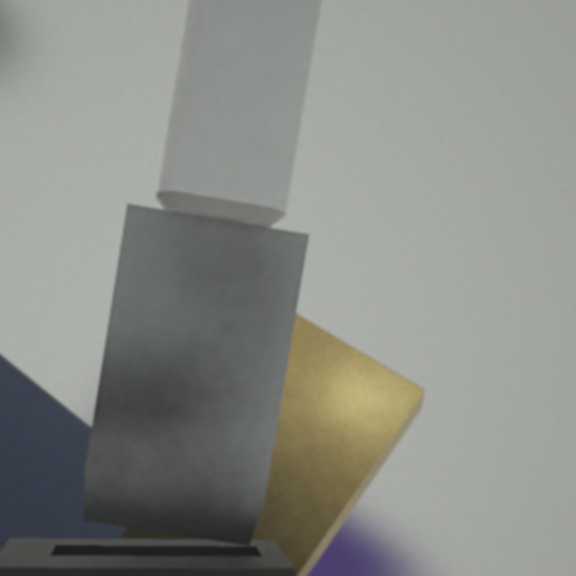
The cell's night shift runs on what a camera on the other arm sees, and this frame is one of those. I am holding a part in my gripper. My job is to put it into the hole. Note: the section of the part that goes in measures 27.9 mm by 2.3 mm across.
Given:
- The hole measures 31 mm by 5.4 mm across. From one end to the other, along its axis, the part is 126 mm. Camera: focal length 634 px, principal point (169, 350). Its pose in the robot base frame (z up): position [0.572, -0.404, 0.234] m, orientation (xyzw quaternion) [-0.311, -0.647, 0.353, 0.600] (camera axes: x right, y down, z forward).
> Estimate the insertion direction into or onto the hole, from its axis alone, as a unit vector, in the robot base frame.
[0.00, 0.54, -0.84]

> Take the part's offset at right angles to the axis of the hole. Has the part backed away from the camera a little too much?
Yes

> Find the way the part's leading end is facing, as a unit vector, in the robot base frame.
[-0.04, 0.41, -0.91]

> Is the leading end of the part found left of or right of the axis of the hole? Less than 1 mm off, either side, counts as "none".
right

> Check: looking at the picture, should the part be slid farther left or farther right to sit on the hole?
Farther left

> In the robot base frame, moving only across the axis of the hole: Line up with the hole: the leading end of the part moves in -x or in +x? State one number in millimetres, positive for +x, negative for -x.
+3.1

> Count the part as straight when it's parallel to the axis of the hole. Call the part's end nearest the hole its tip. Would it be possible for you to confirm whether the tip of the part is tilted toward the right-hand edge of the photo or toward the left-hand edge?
It is tilted toward the left-hand edge.

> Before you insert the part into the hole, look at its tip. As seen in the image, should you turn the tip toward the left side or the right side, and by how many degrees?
The right side, 8.2 degrees

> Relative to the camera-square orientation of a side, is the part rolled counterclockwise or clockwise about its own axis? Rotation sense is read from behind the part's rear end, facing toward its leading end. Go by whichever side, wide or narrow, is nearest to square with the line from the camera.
counterclockwise

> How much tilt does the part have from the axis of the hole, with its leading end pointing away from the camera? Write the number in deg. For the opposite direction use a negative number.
+3.2

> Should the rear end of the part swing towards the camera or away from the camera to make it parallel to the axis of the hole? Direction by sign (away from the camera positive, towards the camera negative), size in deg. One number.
+3.2
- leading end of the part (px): (166, 532)
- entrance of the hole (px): (156, 550)
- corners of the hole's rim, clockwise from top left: (55, 545), (256, 546), (262, 556), (50, 555)
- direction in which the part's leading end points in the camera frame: [-0.16, 0.99, 0.04]
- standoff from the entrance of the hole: 2.0 mm
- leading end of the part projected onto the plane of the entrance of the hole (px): (166, 545)
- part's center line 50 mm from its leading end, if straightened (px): (172, 210)
